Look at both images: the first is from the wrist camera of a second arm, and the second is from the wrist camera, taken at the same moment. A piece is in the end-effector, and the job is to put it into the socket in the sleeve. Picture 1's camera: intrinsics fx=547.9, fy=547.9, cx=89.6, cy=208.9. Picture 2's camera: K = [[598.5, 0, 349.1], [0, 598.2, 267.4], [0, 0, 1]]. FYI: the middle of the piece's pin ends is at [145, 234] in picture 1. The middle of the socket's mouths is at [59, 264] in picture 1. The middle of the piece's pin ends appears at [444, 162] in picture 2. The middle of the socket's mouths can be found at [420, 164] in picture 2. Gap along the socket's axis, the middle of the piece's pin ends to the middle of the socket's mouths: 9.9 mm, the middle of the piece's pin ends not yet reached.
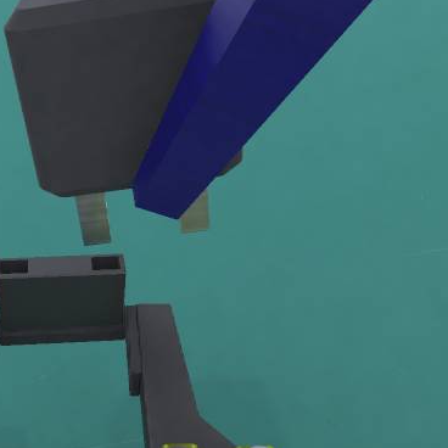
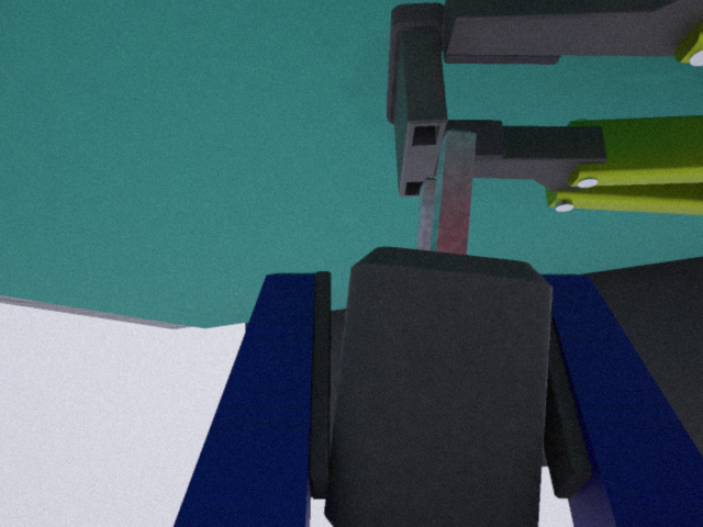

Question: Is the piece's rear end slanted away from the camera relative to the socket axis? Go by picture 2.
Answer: Yes
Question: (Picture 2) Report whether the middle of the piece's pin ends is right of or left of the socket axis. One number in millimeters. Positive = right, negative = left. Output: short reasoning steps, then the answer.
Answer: Leading end at [444, 162], socket at [420, 164]
Gap along the axis ≈ 9.9 mm
Pushed straight in, it lands at [439, 108]
Its miss has a component of 23.4 px right
Scale that way ≈ 5.64 px/mm
Offset = 23.4 / 5.64 = 4.1 mm
=> 4.1
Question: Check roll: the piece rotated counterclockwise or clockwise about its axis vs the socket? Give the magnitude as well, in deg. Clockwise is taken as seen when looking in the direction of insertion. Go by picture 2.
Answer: Clockwise, 3°
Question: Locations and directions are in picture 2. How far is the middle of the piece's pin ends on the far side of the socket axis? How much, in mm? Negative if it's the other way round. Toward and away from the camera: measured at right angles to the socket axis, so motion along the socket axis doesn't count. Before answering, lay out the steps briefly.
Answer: Picture 2: leading end at [444, 162], socket at [420, 164]
Picture 1: leading end at [145, 234], socket at [59, 264]
Let g be the gap along the axis, d the offset away from picture 2's camera, and s the offset to the right in picture 2
s ≈ 4.2 mm
In picture 2 it looks 0.1 mm out along the axis: 0.89 g + 0.45 d - 0.01 s = 0.1
In picture 1 it looks 19.8 mm across the axis (right is positive): -0.99 d + 0.13 s = 19.8
Solving: g = 10.0 mm, d = -19.4 mm
=> -19.4
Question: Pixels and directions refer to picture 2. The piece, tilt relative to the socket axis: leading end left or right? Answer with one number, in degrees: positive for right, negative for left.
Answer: 10
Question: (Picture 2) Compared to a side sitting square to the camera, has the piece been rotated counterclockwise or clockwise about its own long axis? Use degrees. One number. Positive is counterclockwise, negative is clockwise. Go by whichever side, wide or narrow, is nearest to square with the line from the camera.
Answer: -8
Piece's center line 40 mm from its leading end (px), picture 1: [125, 61]
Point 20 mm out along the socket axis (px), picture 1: [57, 198]
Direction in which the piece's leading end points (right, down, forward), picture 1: [0.15, 0.85, 0.50]
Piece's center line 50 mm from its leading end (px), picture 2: [415, 489]
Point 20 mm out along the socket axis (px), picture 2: [428, 261]
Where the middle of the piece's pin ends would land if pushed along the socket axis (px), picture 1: [142, 265]
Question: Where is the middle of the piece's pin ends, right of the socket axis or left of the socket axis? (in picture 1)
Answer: Right
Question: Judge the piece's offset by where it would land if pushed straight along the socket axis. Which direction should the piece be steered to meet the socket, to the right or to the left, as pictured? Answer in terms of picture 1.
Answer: It should be steered to the left.
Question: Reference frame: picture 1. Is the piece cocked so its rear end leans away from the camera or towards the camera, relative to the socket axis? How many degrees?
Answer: Away, 8°
